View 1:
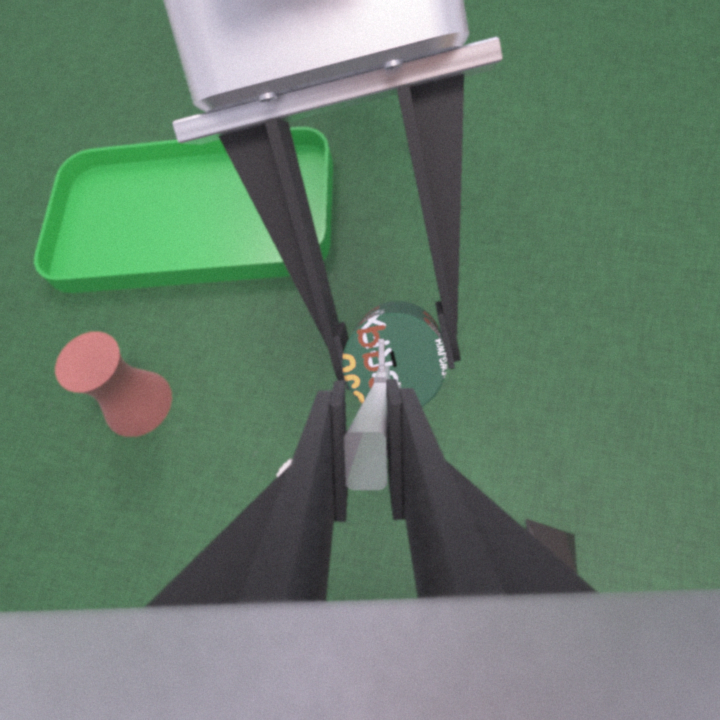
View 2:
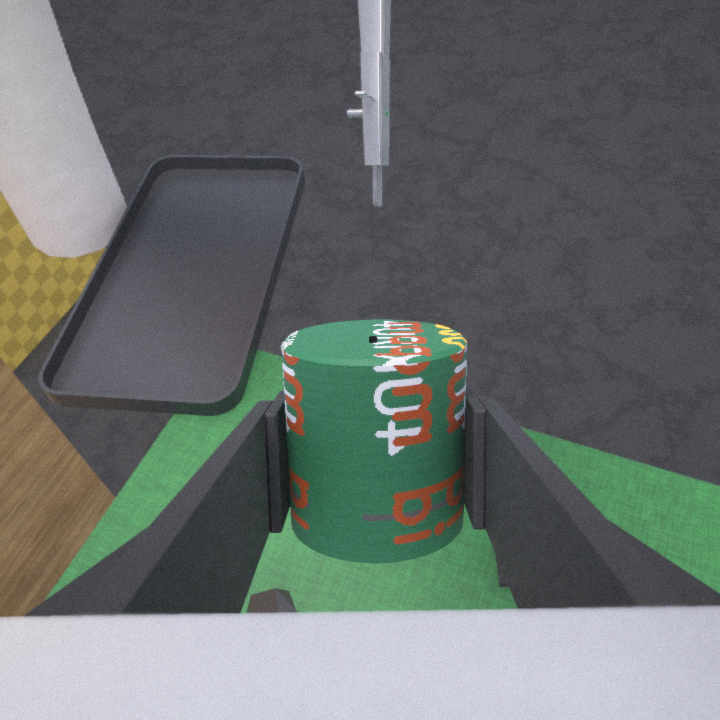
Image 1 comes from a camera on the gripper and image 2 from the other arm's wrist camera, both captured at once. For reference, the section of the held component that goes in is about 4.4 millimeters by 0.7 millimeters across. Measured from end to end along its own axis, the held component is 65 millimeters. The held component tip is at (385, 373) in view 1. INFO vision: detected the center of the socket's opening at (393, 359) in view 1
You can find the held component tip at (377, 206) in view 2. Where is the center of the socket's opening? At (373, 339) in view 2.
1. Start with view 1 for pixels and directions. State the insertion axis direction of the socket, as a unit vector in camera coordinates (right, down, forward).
[0.07, -0.19, 0.98]

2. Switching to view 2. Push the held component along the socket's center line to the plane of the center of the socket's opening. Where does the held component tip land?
(379, 340)

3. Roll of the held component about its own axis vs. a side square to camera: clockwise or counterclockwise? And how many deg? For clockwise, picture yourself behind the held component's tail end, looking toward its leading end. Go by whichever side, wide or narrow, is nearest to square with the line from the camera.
11° clockwise

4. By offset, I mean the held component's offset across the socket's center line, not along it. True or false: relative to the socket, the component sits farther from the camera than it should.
False

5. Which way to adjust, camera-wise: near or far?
Far.

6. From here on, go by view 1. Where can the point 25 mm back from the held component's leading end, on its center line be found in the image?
(379, 398)

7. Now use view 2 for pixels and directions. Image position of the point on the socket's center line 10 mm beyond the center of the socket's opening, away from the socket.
(372, 277)

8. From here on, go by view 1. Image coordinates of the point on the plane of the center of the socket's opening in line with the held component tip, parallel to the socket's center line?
(389, 357)

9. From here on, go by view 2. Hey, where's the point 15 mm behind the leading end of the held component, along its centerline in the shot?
(376, 100)

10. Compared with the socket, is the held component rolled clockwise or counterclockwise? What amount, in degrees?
11° clockwise

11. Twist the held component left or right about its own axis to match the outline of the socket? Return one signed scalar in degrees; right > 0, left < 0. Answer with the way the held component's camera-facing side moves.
11

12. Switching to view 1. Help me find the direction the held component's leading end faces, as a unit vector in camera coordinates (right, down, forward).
[0.07, -0.19, 0.98]

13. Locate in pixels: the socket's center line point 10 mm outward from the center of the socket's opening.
(391, 366)

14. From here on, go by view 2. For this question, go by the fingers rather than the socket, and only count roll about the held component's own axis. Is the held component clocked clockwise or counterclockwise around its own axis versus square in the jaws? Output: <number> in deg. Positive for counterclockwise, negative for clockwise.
0

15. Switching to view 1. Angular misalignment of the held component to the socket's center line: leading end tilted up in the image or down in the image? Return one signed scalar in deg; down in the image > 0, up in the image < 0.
0

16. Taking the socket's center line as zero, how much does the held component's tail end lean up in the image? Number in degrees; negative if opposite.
0

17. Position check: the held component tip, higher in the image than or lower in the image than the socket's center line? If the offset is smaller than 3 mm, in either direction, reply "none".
none
